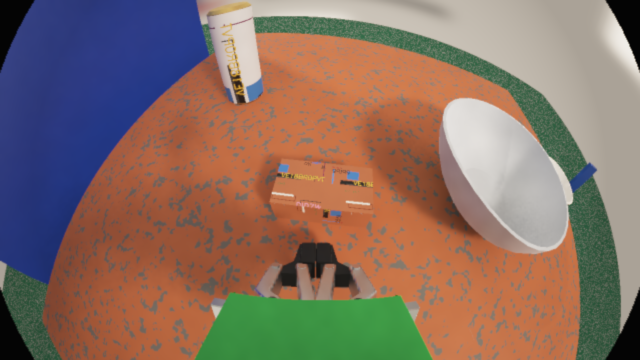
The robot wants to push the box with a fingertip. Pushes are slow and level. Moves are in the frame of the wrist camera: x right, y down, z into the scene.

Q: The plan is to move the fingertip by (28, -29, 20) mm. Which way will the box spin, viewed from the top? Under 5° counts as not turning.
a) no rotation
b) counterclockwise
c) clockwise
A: b
